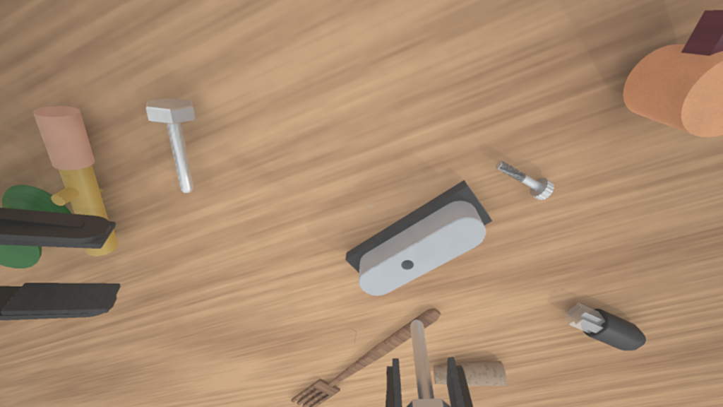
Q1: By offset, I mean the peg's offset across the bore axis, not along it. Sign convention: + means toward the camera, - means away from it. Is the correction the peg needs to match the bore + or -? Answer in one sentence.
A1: The correction is +.

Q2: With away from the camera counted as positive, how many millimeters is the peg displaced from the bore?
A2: 12.0 mm
